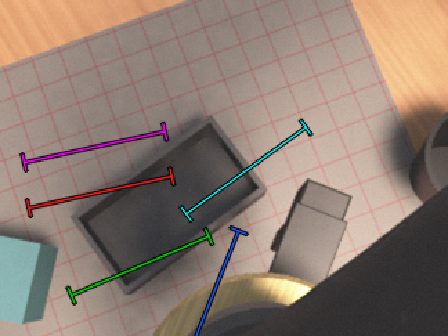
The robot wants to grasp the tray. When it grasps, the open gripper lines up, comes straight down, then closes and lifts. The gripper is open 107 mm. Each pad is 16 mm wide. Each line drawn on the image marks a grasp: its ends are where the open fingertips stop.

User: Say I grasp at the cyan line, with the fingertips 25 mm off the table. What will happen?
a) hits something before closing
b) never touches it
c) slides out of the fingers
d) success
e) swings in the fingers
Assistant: d
